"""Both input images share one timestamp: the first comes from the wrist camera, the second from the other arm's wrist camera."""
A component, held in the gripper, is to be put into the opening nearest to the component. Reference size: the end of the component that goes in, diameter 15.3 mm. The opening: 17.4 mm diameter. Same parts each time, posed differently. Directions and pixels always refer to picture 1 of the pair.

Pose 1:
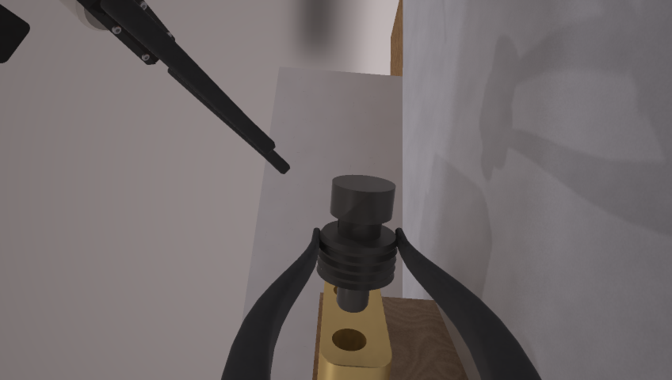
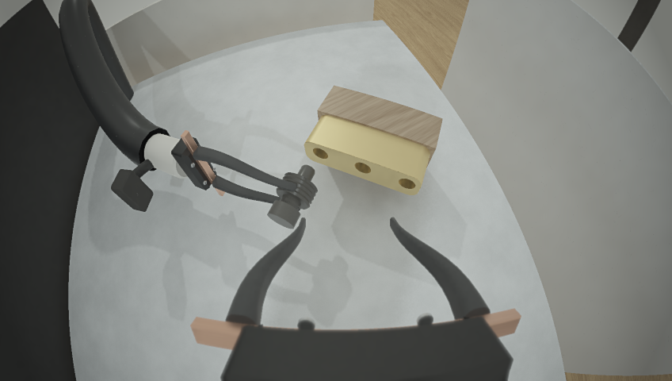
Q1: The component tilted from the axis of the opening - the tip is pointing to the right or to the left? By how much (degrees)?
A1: 0°

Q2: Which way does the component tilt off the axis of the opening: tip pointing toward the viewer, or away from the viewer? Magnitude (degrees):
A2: 0°

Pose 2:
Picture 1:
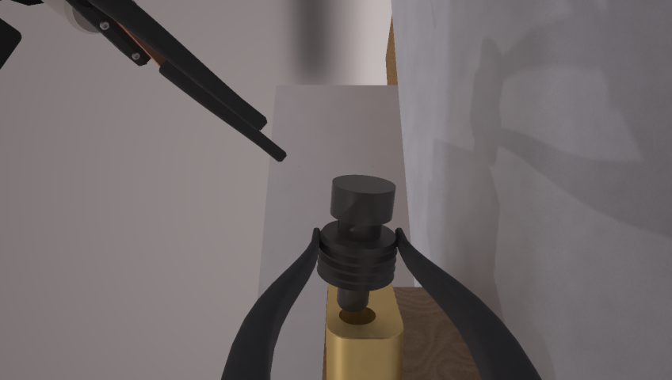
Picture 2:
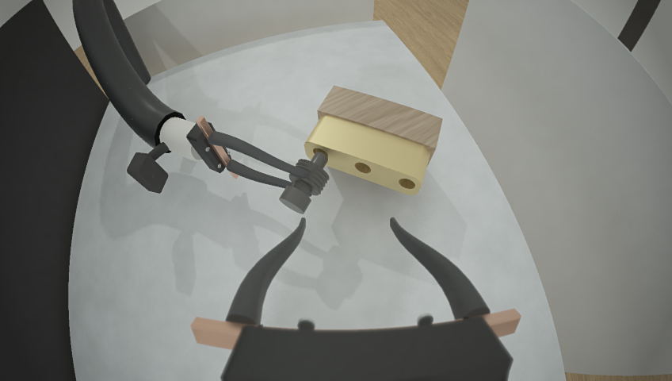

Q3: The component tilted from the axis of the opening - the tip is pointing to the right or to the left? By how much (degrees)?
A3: 5° left

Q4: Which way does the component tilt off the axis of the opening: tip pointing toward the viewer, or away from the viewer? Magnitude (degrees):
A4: 5° away

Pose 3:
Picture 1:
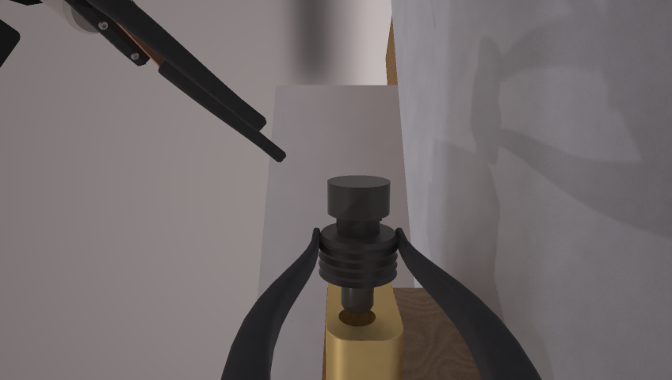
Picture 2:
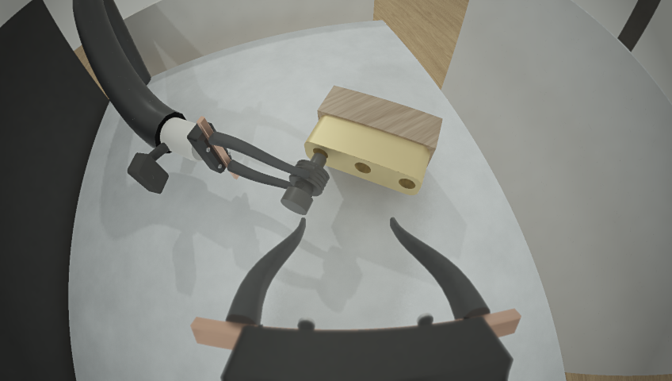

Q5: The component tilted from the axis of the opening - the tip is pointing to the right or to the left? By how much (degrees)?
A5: 0°

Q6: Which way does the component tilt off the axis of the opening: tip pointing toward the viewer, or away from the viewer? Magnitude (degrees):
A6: 0°

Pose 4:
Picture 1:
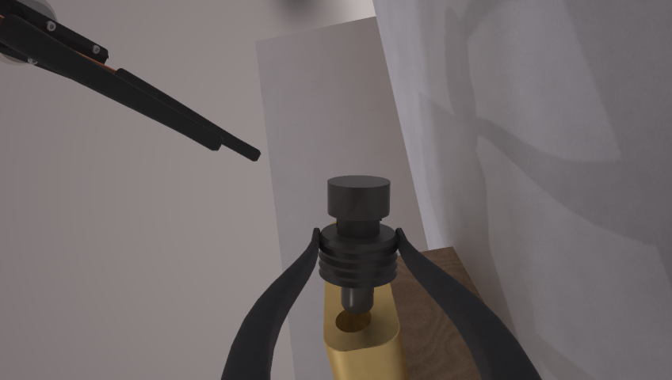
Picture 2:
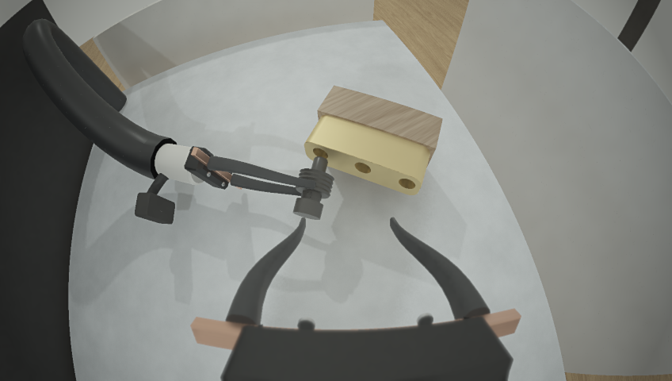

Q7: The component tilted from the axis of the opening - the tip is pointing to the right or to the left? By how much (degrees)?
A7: 12° left

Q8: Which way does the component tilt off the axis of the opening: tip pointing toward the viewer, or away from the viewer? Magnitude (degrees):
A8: 9° toward

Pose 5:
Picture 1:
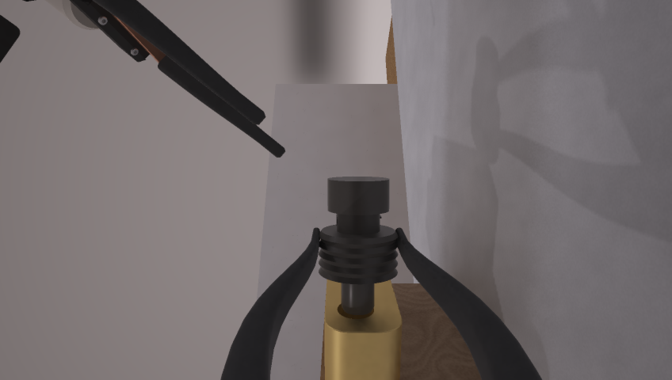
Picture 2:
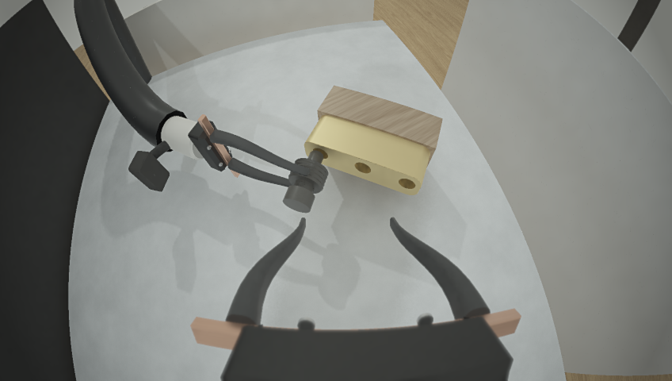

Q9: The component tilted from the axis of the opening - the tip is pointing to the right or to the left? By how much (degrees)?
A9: 0°

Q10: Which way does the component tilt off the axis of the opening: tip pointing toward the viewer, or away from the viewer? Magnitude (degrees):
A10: 6° toward

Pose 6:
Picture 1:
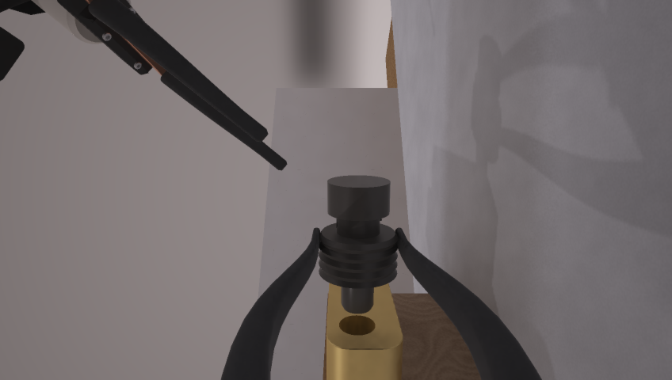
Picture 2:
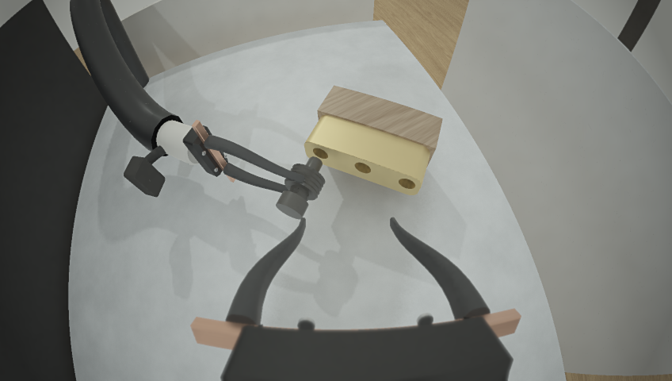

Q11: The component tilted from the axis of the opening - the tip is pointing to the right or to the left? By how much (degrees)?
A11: 0°

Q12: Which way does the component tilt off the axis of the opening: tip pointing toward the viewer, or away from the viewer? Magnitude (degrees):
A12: 0°
